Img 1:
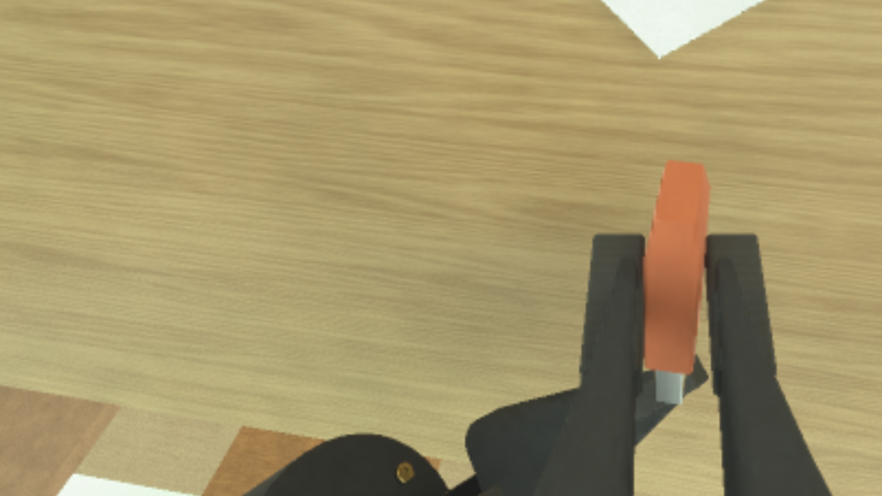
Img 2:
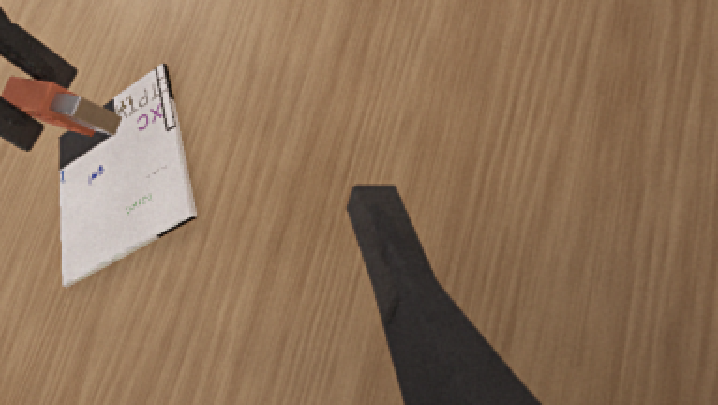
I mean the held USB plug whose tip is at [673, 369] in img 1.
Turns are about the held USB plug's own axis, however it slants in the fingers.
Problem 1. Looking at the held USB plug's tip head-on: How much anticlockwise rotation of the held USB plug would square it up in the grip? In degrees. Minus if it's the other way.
-9

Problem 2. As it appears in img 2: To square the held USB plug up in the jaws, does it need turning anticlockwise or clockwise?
Clockwise
